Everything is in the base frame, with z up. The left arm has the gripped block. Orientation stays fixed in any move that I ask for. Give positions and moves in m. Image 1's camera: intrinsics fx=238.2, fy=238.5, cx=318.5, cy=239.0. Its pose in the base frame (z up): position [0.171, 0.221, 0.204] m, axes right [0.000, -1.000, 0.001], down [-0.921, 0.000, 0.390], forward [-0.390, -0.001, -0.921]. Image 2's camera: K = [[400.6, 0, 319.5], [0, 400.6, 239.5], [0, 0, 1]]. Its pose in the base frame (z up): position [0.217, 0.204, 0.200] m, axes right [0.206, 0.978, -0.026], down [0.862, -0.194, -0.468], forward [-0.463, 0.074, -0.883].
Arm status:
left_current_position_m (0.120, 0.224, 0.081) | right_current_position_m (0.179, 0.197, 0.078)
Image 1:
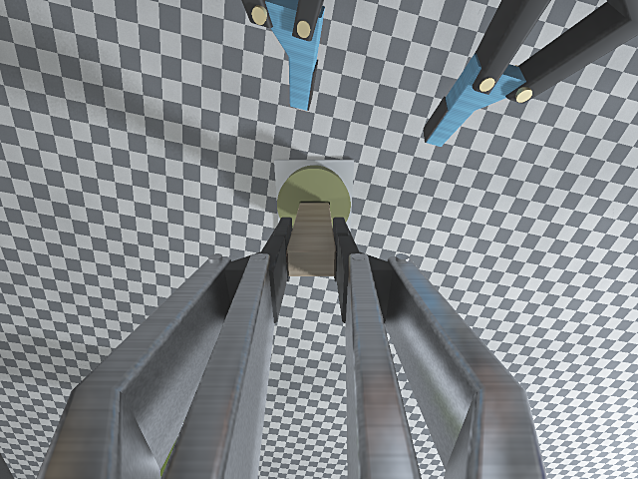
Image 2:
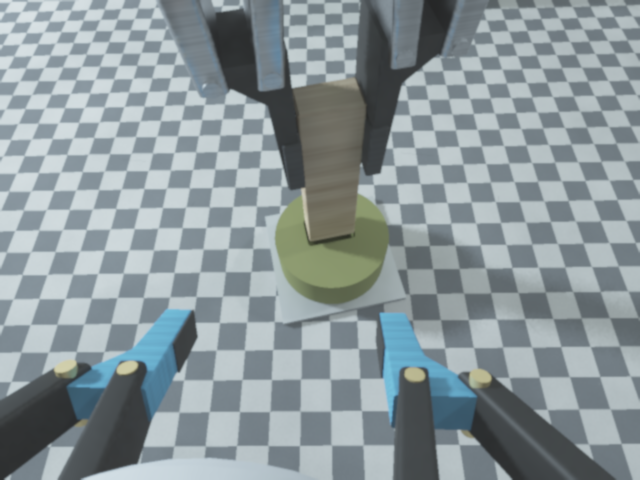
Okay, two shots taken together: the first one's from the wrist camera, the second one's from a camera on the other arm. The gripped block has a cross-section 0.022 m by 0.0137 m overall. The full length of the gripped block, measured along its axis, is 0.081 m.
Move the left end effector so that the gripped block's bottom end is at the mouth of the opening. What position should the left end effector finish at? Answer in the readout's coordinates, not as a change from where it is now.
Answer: (0.120, 0.224, 0.078)
